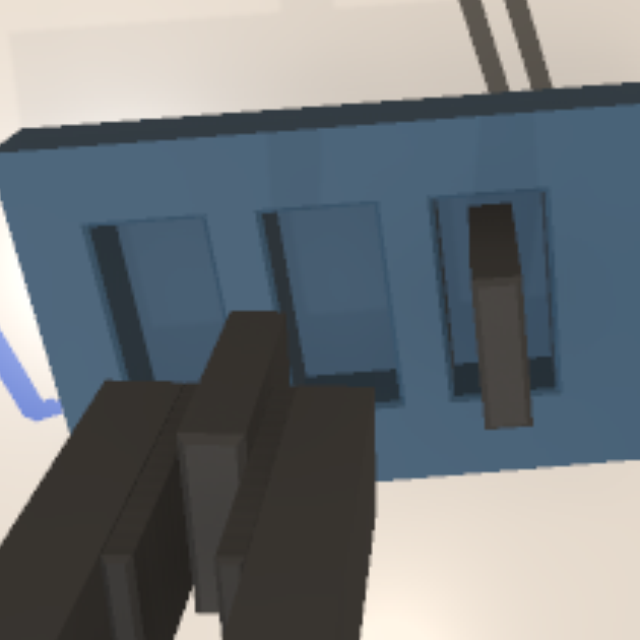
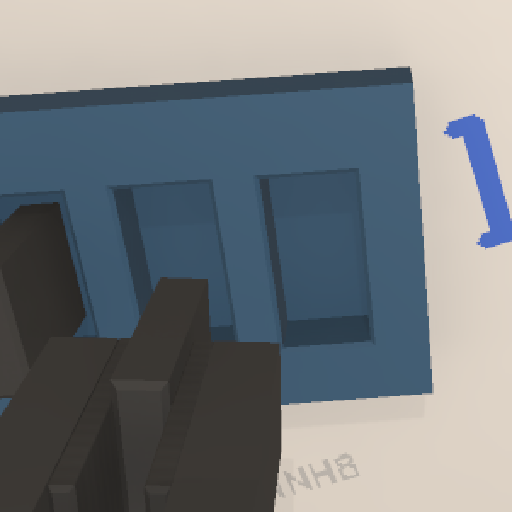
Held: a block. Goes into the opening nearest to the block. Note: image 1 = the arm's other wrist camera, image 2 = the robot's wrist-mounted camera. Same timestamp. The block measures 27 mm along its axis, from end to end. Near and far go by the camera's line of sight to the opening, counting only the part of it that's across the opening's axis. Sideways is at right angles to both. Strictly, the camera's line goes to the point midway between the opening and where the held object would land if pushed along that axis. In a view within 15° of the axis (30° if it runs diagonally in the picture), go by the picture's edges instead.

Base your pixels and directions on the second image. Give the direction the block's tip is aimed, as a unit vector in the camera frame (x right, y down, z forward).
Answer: [-0.05, -0.48, 0.87]

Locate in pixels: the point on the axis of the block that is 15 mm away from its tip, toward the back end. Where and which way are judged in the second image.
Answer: (167, 403)

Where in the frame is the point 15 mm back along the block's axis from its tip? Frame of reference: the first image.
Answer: (241, 459)

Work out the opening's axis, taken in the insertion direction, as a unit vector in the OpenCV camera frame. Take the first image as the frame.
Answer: [-0.07, -0.49, 0.87]

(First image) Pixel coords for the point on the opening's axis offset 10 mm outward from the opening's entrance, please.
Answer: (325, 346)

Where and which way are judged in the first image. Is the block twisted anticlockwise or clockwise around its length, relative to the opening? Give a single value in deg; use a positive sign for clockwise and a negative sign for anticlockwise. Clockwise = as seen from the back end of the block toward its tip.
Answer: 7

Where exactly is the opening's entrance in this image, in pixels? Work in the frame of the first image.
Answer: (333, 313)

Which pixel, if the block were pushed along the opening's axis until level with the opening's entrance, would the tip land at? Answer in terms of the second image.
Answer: (213, 278)

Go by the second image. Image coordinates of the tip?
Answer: (189, 344)

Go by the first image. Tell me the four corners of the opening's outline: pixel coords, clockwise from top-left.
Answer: (261, 215), (373, 206), (400, 402), (297, 411)

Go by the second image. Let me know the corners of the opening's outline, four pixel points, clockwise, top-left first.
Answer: (111, 190), (207, 183), (236, 353), (148, 359)

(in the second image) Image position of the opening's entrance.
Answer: (176, 275)

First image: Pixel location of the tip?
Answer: (264, 389)

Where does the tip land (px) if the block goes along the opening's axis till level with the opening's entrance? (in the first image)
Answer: (290, 310)
